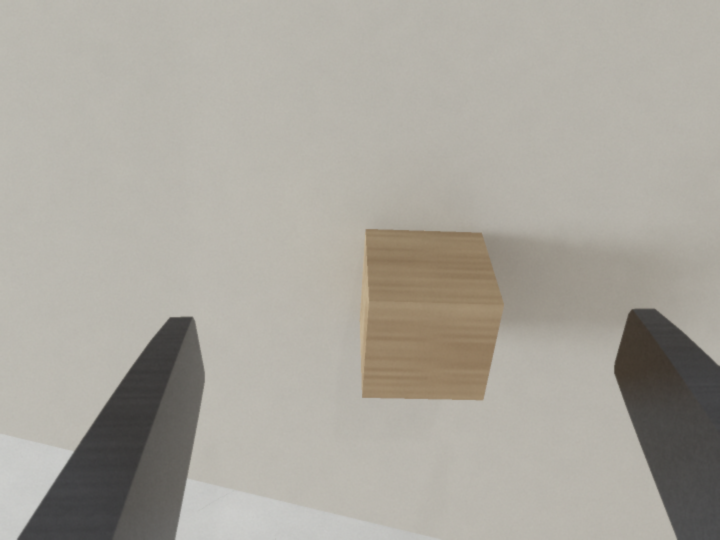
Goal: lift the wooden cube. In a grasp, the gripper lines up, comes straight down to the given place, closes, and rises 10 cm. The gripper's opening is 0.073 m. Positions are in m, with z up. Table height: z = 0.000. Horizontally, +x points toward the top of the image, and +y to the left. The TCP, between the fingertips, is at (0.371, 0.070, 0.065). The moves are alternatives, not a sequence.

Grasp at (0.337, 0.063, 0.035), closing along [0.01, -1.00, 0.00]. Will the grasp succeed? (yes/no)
no

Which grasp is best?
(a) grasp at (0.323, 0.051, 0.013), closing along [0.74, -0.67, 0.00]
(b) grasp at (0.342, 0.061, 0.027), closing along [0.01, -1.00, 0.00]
(b)

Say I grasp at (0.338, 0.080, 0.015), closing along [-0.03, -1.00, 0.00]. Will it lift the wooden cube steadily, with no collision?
Yes.

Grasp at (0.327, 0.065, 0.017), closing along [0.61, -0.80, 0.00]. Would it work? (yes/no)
yes

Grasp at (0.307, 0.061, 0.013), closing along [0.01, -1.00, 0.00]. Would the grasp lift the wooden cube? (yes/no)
no

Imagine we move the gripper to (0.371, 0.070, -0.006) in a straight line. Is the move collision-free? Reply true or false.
false

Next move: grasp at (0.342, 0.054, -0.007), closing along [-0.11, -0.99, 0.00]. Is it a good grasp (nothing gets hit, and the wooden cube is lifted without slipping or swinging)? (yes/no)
no

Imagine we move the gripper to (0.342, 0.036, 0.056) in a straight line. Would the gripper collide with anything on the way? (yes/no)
no
